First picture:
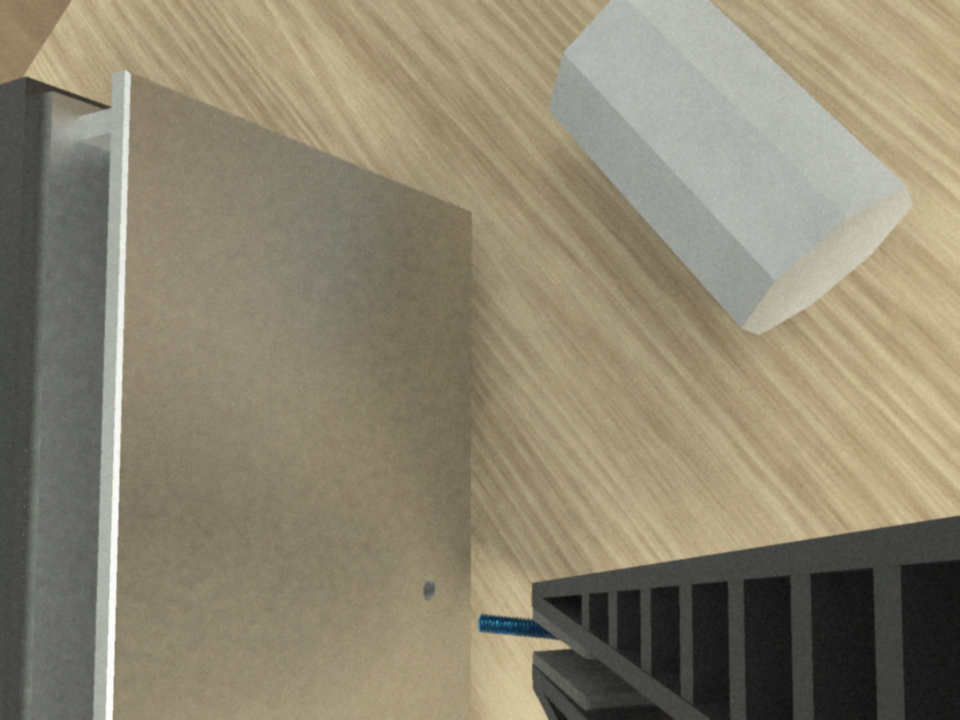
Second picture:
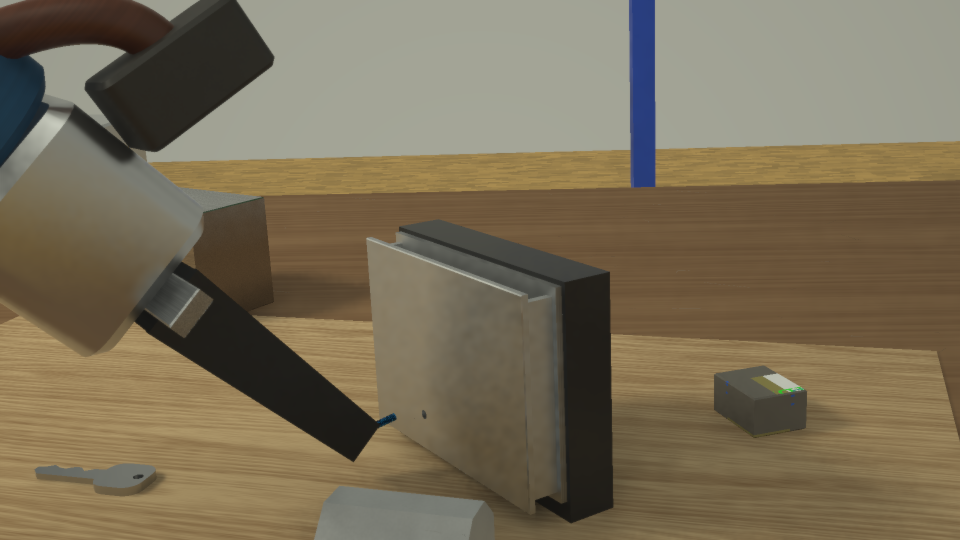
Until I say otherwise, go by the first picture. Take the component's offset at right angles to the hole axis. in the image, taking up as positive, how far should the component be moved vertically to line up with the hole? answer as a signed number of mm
+4 mm

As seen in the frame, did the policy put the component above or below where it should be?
Below

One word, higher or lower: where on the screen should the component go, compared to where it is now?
higher

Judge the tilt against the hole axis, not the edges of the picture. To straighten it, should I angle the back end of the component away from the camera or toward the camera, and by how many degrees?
Toward the camera, 9.7 degrees

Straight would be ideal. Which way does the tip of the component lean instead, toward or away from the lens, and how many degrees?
Toward the lens, 9.7°

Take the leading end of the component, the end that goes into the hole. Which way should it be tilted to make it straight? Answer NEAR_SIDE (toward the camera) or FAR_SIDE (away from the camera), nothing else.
FAR_SIDE

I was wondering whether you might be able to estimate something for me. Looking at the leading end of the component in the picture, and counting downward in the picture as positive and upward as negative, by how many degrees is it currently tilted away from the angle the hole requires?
+1.6°

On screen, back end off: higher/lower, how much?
Higher, 1.6°

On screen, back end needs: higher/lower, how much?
Lower, 1.6°
